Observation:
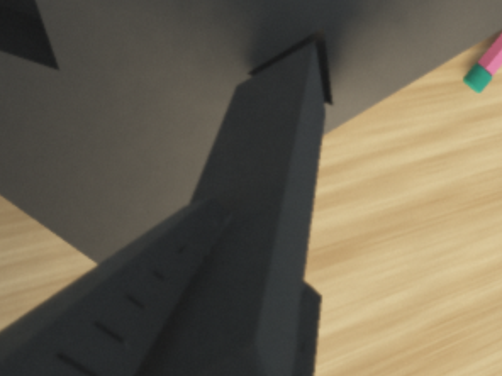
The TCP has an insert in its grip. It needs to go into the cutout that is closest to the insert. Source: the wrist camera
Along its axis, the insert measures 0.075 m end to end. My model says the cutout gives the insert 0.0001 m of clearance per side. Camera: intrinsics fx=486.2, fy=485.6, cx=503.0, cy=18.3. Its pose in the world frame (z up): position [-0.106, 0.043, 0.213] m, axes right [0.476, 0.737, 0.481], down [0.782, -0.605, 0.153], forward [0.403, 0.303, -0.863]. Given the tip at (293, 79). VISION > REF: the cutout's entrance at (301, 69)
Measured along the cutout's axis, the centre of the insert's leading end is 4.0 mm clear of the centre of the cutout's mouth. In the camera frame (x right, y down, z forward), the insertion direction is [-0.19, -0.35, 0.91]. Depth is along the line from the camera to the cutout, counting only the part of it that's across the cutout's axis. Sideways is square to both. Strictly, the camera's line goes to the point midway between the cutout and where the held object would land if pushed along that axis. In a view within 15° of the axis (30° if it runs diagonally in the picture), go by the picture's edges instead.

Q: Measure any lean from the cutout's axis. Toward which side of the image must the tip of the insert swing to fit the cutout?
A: Right
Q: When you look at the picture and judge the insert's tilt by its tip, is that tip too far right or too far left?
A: The tip is too far left.
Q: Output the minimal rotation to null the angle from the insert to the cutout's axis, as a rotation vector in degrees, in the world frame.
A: [-2, -8, -3]
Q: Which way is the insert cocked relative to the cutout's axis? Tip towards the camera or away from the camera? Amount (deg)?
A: Towards, 6 degrees
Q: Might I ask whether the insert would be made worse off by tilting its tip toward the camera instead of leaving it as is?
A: Yes
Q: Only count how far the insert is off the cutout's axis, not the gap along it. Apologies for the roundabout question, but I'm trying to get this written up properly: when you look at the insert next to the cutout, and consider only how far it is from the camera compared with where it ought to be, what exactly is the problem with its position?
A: It's too far from the camera
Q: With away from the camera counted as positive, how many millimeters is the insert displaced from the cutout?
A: 1.3 mm
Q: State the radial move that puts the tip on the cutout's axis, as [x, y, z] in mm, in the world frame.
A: [0.0, 1.5, 0.6]
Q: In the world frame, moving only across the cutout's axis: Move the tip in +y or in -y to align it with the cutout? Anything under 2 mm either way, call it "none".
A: none
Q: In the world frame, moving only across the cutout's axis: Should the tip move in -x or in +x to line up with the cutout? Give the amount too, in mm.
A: 0.0 mm
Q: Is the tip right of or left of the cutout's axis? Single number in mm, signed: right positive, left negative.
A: -0.9
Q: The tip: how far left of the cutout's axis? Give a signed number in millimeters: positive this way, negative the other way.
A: 0.9
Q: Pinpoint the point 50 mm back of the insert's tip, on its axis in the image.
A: (253, 245)
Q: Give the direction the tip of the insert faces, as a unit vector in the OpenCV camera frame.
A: [-0.23, -0.48, 0.85]
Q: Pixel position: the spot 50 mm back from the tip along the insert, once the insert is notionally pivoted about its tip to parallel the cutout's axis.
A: (234, 217)
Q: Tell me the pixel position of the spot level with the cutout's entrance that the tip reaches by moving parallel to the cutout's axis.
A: (296, 72)
